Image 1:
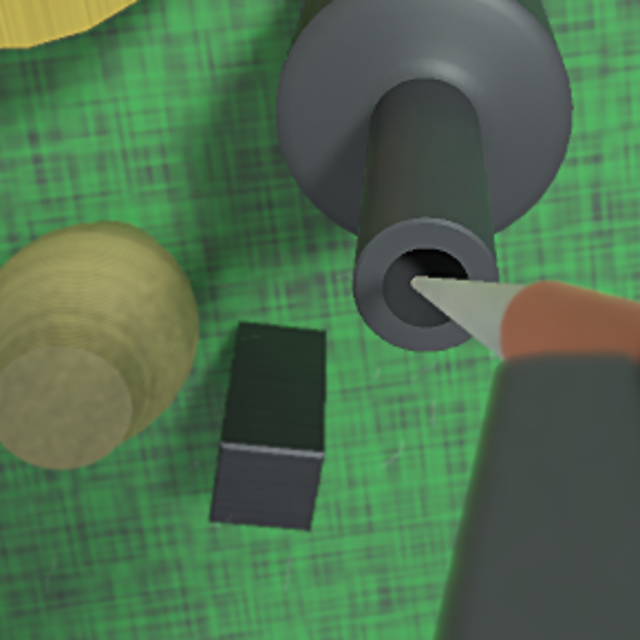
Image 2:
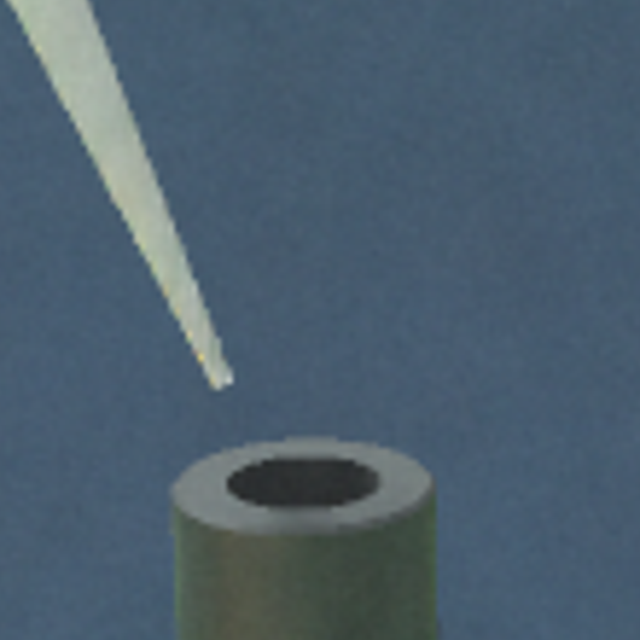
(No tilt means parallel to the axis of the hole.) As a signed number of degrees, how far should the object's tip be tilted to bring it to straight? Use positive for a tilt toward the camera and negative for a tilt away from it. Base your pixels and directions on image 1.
+27°
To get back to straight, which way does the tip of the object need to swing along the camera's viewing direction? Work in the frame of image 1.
Toward the camera
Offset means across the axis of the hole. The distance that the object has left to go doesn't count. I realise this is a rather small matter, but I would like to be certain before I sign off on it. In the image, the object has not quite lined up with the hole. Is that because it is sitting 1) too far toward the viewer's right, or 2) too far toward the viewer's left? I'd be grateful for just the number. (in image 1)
2
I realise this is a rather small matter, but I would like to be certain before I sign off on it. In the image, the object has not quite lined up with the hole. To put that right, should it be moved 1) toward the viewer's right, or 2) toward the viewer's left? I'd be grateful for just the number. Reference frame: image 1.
1
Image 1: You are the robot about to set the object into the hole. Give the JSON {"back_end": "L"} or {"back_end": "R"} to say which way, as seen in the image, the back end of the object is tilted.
{"back_end": "R"}
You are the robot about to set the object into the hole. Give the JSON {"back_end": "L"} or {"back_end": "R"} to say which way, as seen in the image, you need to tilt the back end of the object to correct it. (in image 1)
{"back_end": "L"}
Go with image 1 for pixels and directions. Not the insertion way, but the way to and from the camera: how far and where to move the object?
4.6 mm farther from the camera
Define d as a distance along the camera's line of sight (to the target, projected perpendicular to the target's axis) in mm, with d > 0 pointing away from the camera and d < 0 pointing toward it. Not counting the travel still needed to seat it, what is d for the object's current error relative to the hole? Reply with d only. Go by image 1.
-4.6
